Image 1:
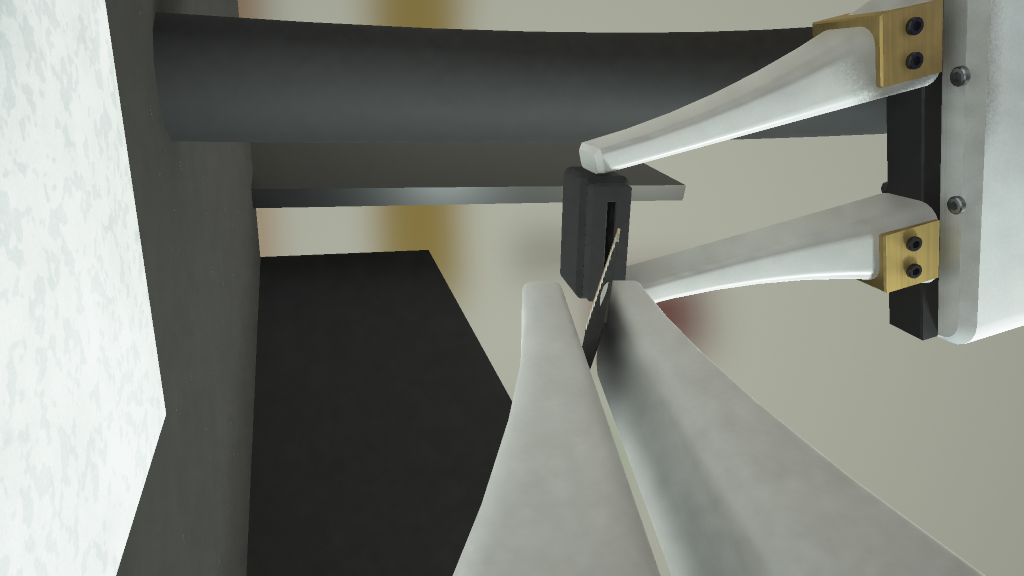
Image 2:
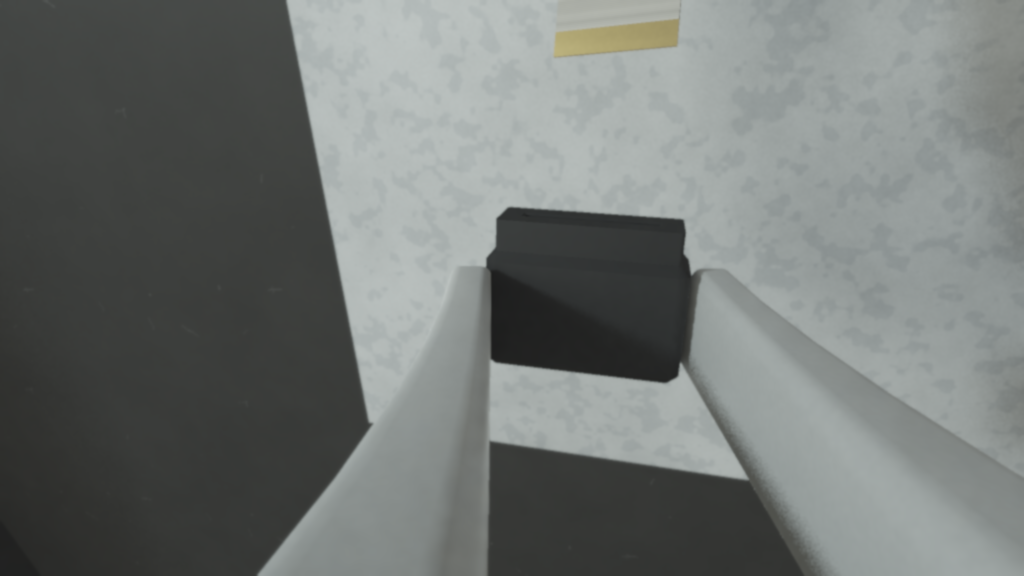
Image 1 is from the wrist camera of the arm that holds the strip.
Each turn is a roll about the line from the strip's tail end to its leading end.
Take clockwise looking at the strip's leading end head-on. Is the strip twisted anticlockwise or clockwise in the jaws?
anticlockwise

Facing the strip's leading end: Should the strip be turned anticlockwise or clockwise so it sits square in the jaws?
clockwise
